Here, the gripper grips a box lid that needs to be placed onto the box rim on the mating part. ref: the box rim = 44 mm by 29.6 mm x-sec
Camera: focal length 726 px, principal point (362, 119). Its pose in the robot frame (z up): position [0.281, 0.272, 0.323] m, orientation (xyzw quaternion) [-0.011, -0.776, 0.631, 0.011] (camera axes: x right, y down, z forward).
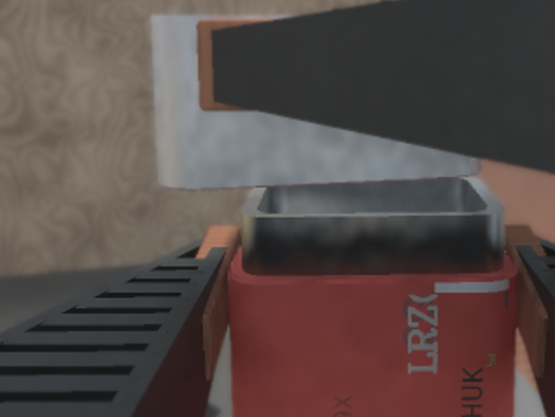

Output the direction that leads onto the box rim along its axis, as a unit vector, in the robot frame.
[0.00, 0.07, -1.00]
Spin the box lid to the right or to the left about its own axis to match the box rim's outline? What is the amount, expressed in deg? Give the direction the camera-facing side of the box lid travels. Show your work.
Across its leading end, its midline runs from (162, 167) to (457, 155)
Matched to the box rim, that would run from (166, 162) to (463, 160)
So it's rolled about 10° to the right
So: Left, 10°
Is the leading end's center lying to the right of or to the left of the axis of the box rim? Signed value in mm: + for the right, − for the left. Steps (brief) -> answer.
Leading end at (316, 161), box rim at (370, 193)
Gap along the axis ≈ 8.7 mm
Pushed straight on, it lands at (316, 214)
Its miss has a component of 54.2 px to the left
Scale that way ≈ 5.84 px/mm
Offset = 54.2 / 5.84 = 9.3 mm
So: -9.3
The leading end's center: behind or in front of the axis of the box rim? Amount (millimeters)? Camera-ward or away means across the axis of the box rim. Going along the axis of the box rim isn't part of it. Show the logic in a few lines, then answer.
Leading end at (316, 161), box rim at (370, 193)
Gap along the axis ≈ 8.7 mm
Pushed straight on, it lands at (316, 214)
Its miss has a component of 19.8 px toward the viewer
Scale that way ≈ 1.48 px/mm
Offset = 19.8 / 1.48 = 13.4 mm
So: In front, 13.4 mm
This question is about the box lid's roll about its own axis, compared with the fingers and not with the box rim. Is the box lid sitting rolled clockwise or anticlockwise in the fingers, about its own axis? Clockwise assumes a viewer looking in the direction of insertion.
Anticlockwise
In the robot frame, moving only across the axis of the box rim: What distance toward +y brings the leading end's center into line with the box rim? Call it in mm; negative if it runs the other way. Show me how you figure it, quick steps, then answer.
Move to the right ≈ 9.3 mm, along [-1.00, 0.01, 0.00]
Move away from the viewer ≈ 13.4 mm, along [-0.01, -1.00, -0.07]
y: 9.3 × 0.01 + 13.4 × -1.0 = -13.3 mm
So: -13.3
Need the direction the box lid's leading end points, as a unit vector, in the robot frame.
[0.00, 0.07, -1.00]
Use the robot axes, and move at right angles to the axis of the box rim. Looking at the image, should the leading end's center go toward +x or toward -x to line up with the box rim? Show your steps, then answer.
Move to the right ≈ 9.3 mm, along [-1.00, 0.01, 0.00]
Move away from the viewer ≈ 13.4 mm, along [-0.01, -1.00, -0.07]
x: 9.3 × -1.0 + 13.4 × -0.01 = -9.4 mm
So: -x
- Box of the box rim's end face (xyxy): [236, 175, 511, 217]
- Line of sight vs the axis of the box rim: 76°
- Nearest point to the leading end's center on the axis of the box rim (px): (370, 146)
